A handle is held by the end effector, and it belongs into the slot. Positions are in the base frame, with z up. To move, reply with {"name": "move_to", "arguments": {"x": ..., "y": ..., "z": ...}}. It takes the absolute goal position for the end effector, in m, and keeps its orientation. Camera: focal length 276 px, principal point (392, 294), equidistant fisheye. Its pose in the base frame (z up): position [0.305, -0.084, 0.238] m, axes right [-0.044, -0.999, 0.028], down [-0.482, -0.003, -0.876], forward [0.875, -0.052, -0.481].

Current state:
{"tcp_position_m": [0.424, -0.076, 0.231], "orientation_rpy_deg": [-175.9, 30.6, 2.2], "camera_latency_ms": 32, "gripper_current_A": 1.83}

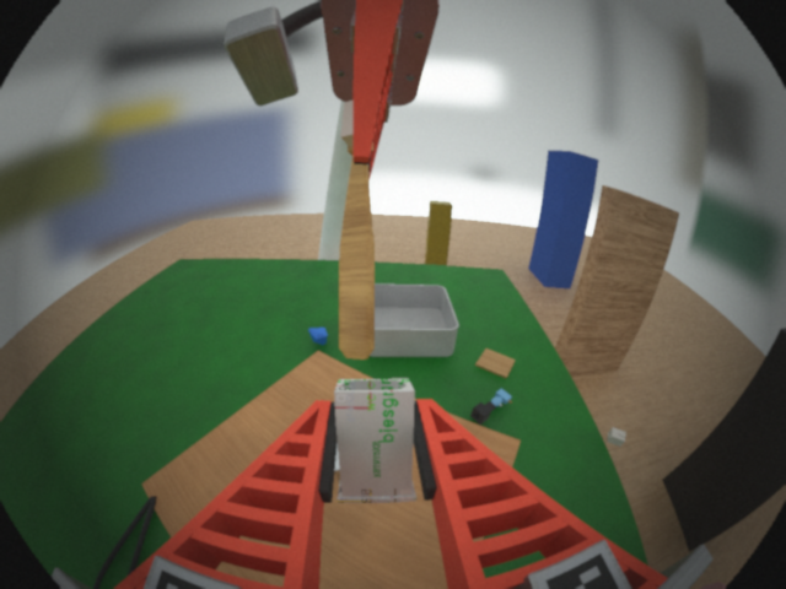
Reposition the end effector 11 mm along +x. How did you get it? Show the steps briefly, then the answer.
Now at [0.424, -0.076, 0.231]
Move by [0.011, 0.000, 0.000]
x: 0.424 + 0.011 = 0.435
y: -0.076 + 0.000 = -0.076
z: 0.231 + 0.000 = 0.231
Answer: {"name": "move_to", "arguments": {"x": 0.435, "y": -0.076, "z": 0.231}}

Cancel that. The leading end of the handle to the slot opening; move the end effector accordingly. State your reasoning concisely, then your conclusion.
Now at [0.424, -0.076, 0.231]
Move by [-0.029, -0.007, 0.016]
x: 0.424 - 0.029 = 0.395
y: -0.076 - 0.007 = -0.083
z: 0.231 + 0.016 = 0.247
Answer: {"name": "move_to", "arguments": {"x": 0.395, "y": -0.083, "z": 0.247}}
